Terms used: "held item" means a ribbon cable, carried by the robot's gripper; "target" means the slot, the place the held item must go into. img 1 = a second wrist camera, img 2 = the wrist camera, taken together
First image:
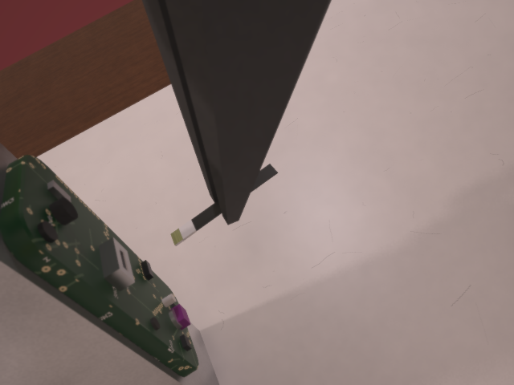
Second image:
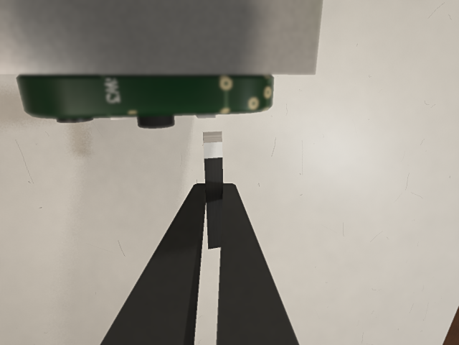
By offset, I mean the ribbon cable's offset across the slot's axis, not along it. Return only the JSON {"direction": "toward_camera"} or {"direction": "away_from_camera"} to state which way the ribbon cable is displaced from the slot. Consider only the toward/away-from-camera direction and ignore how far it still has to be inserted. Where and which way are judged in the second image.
{"direction": "away_from_camera"}

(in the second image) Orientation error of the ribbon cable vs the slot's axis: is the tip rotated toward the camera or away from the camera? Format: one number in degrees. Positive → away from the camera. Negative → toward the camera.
5.5

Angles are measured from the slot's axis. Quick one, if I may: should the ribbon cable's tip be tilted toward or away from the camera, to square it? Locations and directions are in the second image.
Toward

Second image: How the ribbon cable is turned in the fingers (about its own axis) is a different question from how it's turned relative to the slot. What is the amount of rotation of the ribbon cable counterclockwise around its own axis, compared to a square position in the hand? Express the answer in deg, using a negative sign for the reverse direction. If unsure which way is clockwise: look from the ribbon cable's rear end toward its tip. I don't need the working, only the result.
-15.8

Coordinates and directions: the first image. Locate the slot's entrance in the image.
(123, 259)

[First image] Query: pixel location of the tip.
(173, 240)

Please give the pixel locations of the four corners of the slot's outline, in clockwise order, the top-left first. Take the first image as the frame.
(119, 248), (123, 251), (128, 270), (123, 267)

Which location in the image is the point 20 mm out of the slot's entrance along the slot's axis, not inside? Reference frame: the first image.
(181, 224)

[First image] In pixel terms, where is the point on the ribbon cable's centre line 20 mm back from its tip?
(214, 210)

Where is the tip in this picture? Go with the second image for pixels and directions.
(212, 131)

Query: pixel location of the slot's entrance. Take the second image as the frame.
(141, 116)

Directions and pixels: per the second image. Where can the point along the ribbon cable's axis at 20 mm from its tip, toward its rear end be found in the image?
(214, 182)

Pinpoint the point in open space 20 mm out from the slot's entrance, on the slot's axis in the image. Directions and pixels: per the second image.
(149, 186)

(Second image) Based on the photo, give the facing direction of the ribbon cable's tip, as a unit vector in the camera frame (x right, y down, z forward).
[-0.02, -0.97, -0.26]

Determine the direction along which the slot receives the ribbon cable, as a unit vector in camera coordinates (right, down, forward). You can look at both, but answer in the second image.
[0.00, -0.94, -0.35]

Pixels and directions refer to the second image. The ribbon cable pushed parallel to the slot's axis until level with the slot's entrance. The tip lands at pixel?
(211, 104)

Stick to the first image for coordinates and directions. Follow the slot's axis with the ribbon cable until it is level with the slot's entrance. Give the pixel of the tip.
(151, 253)

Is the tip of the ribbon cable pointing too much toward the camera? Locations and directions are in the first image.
No

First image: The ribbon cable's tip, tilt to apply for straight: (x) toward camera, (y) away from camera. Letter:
x
